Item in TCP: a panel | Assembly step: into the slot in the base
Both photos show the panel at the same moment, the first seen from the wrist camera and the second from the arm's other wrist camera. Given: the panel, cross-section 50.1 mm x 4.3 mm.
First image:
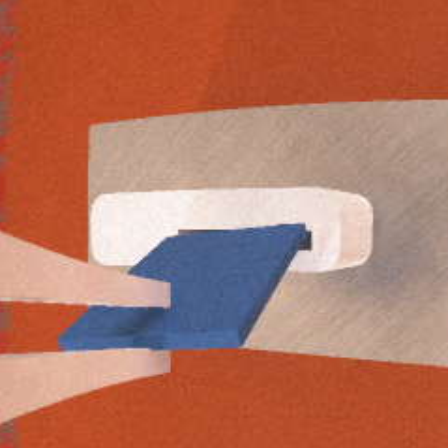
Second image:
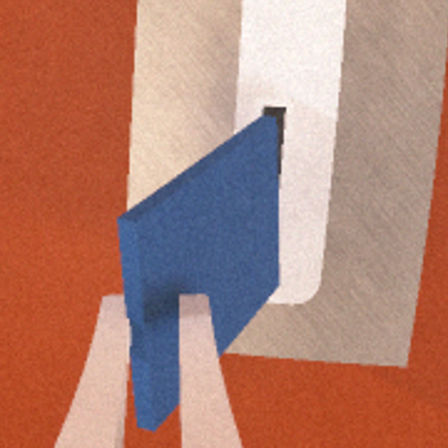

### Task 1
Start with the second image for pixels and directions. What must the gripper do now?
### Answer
Tilt the panel's rear end 20 deg to the right and 8 deg toward the top of the picture, pivoting on its leading end. Twist it 4 deg clockwise, as seen from its rear end. Shift the panel 1.5 mm to the left. Then slide it straight in.
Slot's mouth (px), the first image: (241, 239)
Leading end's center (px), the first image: (234, 235)
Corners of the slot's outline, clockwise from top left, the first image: (177, 229), (312, 230), (312, 250), (177, 247)
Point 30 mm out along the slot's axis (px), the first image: (196, 241)
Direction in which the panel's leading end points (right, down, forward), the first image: [0.17, -0.47, 0.87]
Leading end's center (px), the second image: (271, 203)
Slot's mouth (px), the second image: (266, 198)
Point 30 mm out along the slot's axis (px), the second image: (262, 229)
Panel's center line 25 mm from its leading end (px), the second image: (234, 239)
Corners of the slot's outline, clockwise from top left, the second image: (262, 105), (286, 107), (270, 286), (247, 284)
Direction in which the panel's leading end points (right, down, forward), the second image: [0.47, -0.25, 0.85]
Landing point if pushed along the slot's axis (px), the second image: (271, 198)
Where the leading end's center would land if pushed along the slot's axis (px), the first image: (241, 235)
